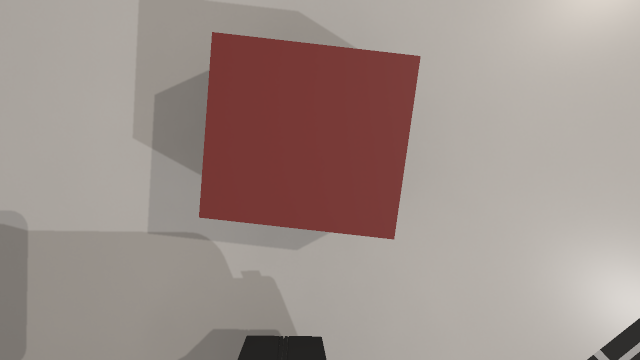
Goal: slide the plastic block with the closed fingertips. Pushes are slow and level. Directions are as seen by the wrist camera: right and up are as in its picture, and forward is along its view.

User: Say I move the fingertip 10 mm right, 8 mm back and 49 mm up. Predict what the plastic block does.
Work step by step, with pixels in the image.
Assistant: The push goes from [285, 358] to [323, 181].
In the image, it goes mostly up.
The center of mass is at [308, 135].
The push's line passes right of the center of mass.
Pushing up, right of the center of mass, turns it counterclockwise.
Answer: It slides, and turns counterclockwise by about 5° (seen from above).
